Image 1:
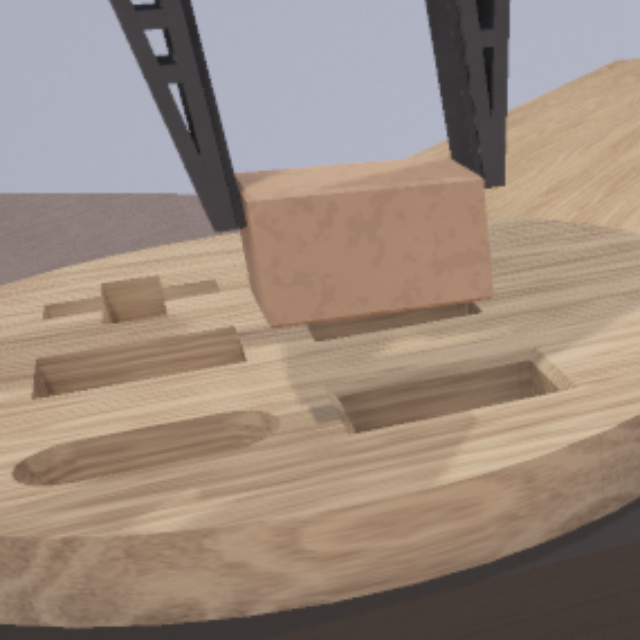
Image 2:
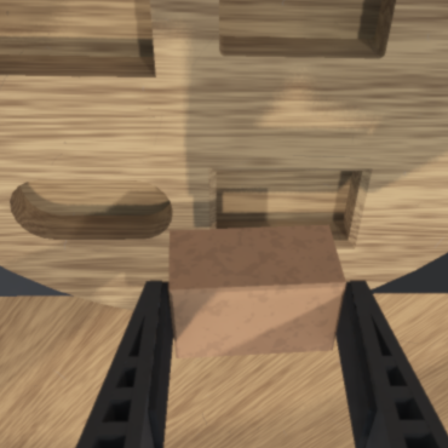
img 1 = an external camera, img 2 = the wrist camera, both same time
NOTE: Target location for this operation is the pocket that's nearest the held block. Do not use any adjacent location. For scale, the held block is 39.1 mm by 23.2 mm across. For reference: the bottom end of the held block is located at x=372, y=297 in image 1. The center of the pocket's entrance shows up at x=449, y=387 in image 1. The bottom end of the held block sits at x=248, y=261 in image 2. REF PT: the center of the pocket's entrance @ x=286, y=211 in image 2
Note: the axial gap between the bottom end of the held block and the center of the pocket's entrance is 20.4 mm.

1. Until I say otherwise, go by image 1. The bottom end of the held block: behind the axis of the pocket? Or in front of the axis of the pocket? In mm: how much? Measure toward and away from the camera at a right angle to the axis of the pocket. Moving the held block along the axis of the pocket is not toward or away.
In front, 3 mm
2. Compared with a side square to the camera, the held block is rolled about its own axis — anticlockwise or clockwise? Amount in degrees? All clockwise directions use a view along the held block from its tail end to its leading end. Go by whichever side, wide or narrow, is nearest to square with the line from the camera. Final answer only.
Anticlockwise, 10°
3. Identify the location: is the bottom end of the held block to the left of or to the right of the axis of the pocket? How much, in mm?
Left, 11 mm
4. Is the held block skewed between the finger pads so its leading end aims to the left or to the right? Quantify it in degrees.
Left, 4°
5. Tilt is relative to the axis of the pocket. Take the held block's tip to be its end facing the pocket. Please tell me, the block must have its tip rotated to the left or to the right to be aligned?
To the right.
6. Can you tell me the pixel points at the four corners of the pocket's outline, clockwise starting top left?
x=335, y=387, x=528, y=350, x=566, y=386, x=357, y=429
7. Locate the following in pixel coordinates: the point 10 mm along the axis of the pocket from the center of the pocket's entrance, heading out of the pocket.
x=441, y=338
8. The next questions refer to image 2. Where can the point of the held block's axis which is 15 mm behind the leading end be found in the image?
x=254, y=302
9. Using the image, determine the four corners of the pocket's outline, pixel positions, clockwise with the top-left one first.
x=215, y=174, x=363, y=174, x=349, y=244, x=216, y=244
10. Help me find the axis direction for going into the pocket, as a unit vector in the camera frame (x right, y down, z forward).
[-0.04, -0.72, 0.69]
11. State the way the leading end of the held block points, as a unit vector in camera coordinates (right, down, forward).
[-0.08, -0.72, 0.68]
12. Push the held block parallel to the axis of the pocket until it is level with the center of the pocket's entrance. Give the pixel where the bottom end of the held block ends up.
x=245, y=214
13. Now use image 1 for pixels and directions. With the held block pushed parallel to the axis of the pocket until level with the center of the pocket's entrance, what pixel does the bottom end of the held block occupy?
x=391, y=400
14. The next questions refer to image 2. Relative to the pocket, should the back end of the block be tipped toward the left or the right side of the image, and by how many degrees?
Toward the left side, 2 degrees
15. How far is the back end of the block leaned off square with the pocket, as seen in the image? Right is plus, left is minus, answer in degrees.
2°
